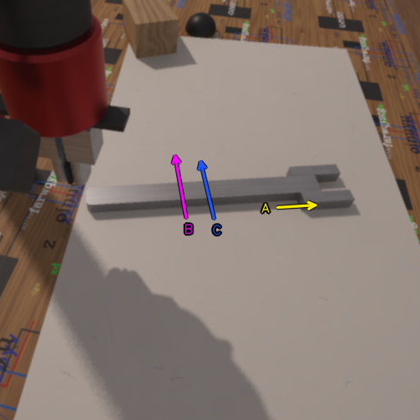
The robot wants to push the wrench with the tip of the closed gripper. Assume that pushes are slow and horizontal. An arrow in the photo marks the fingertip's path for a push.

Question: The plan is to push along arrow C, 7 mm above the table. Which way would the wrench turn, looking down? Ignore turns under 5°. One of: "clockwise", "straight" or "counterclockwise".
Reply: clockwise
